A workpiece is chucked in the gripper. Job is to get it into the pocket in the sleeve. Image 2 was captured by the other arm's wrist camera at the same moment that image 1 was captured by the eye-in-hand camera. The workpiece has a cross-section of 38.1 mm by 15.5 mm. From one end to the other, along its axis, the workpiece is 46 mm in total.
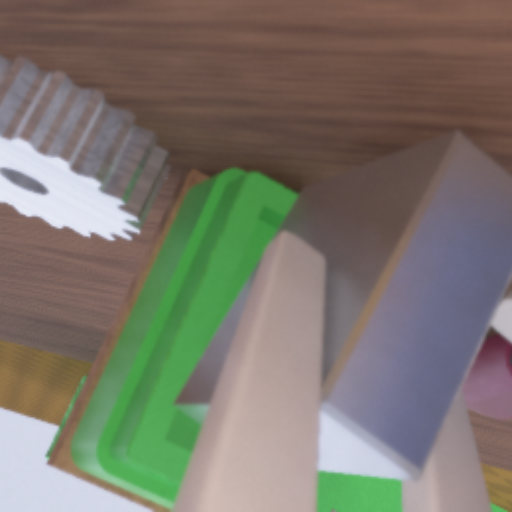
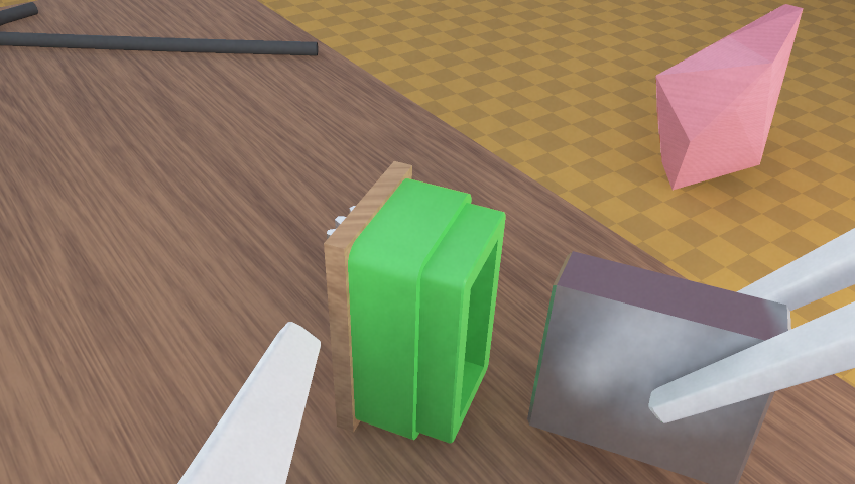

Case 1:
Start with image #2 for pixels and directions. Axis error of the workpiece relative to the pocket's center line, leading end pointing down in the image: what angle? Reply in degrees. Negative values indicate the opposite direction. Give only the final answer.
1
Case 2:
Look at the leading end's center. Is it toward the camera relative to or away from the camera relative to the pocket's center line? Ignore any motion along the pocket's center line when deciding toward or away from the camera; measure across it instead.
away
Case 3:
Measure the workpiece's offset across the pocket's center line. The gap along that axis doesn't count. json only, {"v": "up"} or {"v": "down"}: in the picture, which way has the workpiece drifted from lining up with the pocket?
{"v": "up"}
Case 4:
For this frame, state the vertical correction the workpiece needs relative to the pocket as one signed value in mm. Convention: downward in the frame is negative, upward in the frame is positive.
-3 mm
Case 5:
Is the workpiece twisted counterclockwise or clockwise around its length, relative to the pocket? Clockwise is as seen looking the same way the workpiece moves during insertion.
clockwise
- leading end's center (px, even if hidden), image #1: (278, 319)
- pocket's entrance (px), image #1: (262, 339)
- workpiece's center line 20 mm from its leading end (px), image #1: (340, 309)
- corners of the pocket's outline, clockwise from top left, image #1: (263, 204), (348, 251), (261, 484), (164, 439)
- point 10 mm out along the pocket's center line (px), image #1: (289, 335)
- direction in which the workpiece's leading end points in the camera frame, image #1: [-0.49, 0.28, 0.83]
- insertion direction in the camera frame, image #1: [-0.49, 0.28, 0.82]
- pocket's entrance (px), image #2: (478, 332)
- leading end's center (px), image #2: (546, 338)
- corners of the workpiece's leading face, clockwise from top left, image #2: (567, 255), (541, 383), (527, 418), (552, 285)
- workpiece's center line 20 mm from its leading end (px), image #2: (636, 364)
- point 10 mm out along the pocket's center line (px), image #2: (520, 345)
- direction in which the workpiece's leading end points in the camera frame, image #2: [-0.92, -0.25, 0.29]
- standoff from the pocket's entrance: 15 mm
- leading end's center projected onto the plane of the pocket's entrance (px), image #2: (484, 320)
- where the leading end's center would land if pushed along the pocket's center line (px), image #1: (239, 325)
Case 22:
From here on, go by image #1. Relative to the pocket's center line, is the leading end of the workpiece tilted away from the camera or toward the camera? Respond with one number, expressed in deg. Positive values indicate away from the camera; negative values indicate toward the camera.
1
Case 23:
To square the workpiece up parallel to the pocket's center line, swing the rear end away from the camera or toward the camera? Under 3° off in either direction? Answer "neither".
neither
